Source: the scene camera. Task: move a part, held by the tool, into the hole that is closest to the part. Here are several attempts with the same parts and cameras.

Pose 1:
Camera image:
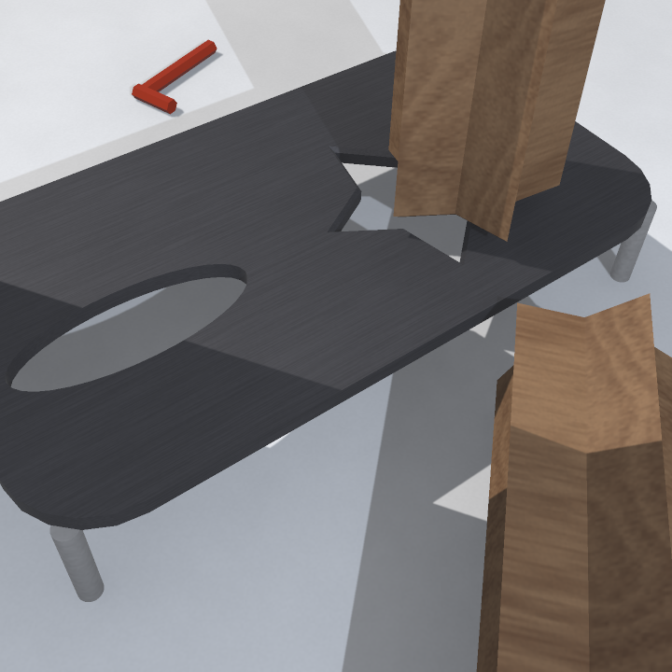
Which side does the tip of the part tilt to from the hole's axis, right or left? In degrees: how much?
right, 1°

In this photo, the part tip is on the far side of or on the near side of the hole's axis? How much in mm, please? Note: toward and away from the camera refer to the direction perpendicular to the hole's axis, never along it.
near side, 1.2 mm

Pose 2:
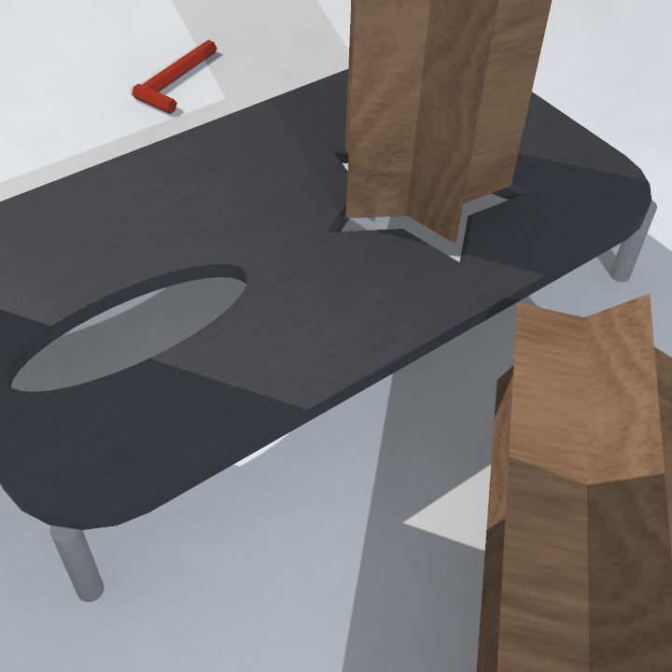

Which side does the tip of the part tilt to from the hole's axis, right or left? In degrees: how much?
0°

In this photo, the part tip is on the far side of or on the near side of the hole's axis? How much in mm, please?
0.0 mm

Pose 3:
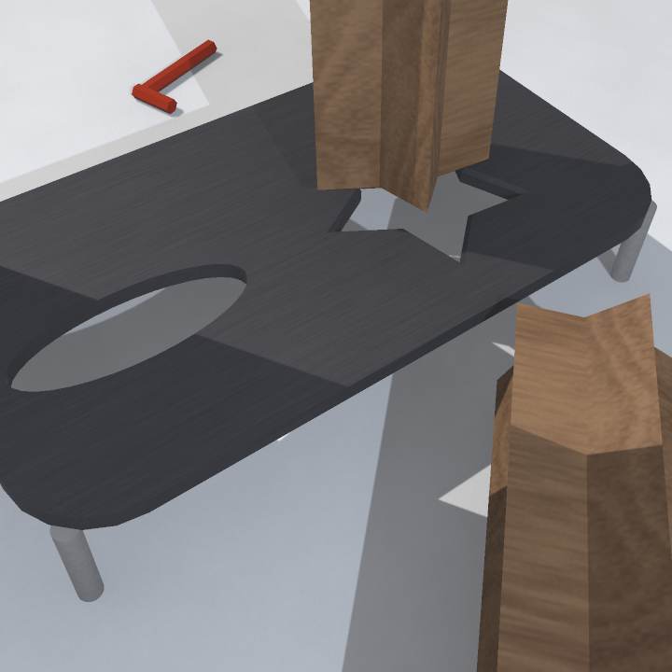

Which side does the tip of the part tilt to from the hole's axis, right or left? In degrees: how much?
right, 3°

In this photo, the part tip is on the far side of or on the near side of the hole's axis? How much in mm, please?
far side, 2.0 mm

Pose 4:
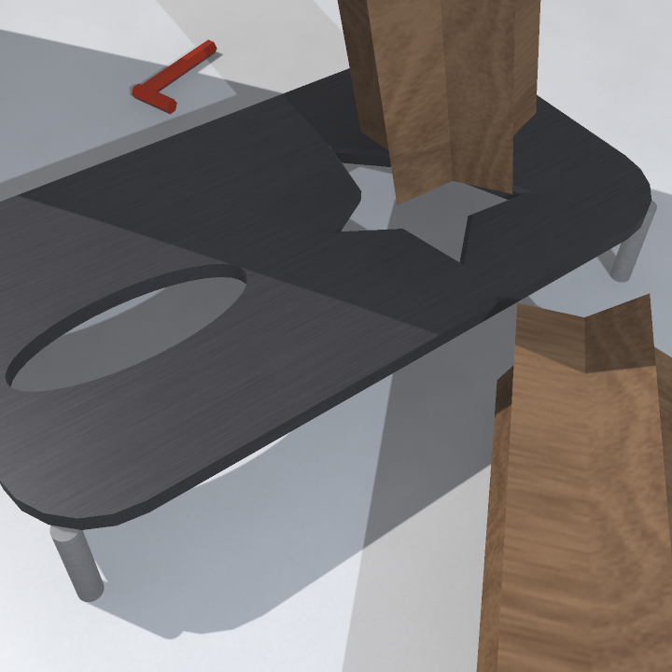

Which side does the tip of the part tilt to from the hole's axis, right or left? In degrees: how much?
right, 9°

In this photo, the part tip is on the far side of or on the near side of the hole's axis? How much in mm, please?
far side, 5.6 mm
